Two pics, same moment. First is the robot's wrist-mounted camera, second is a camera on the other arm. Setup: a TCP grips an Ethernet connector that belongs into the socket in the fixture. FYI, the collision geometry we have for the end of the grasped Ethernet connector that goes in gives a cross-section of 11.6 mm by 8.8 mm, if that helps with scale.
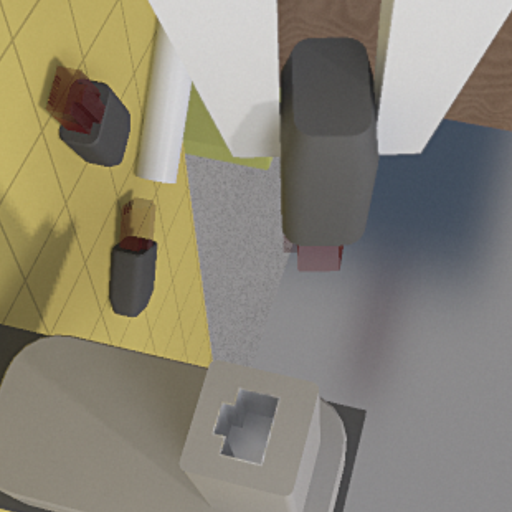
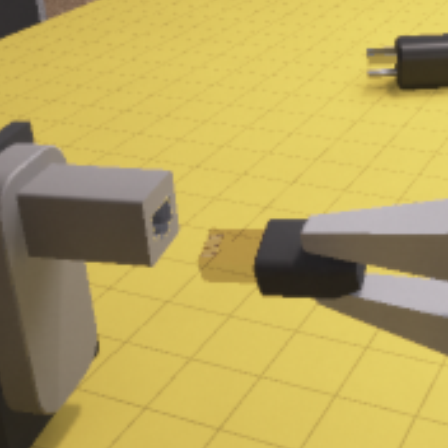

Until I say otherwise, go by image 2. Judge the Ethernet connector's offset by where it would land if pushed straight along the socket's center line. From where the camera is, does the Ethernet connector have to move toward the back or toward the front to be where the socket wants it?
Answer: back

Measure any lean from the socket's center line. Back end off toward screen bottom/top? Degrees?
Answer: Toward screen top, 3°

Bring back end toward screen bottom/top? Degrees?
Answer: Toward screen bottom, 3°

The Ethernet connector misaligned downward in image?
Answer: Yes

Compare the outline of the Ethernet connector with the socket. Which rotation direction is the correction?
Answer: Clockwise

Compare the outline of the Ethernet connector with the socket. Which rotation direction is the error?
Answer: Counterclockwise

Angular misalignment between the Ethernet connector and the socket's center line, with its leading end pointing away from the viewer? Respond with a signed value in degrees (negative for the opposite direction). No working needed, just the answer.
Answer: 2

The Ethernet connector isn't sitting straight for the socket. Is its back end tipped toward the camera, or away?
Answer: Toward

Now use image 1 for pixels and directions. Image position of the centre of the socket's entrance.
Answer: (250, 425)

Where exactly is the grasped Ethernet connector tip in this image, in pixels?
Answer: (317, 239)

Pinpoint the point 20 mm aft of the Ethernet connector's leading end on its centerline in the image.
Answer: (323, 172)

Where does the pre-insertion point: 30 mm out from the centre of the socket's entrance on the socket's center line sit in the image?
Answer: (232, 371)

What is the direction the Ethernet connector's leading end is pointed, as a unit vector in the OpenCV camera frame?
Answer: [-0.01, 0.34, 0.94]

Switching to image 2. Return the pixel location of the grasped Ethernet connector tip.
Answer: (206, 254)

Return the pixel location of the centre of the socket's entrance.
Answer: (162, 217)

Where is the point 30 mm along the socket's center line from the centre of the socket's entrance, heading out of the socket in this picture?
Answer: (265, 225)

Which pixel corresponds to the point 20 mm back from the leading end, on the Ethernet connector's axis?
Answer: (285, 257)

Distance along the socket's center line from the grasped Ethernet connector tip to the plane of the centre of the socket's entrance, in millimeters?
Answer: 23.4 mm

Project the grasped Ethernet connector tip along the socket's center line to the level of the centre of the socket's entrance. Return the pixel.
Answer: (118, 247)

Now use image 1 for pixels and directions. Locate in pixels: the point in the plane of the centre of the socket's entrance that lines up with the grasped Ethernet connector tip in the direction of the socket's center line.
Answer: (318, 298)
